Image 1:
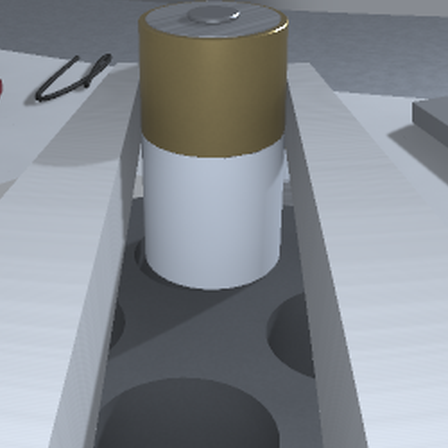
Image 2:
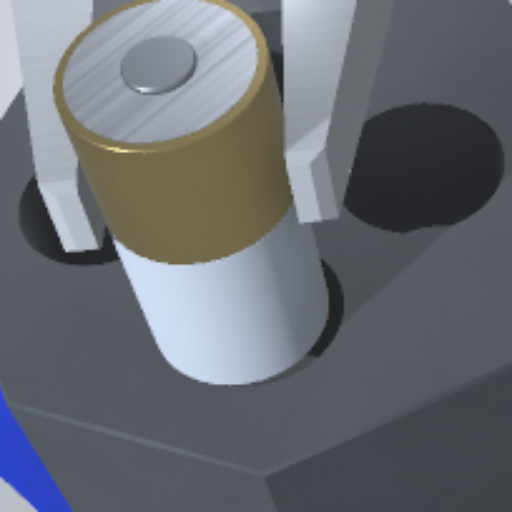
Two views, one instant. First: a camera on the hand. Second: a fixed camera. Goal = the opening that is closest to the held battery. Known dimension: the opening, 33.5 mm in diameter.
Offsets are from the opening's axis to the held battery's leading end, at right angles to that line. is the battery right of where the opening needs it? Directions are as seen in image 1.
yes

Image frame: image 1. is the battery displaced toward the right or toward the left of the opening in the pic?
toward the right
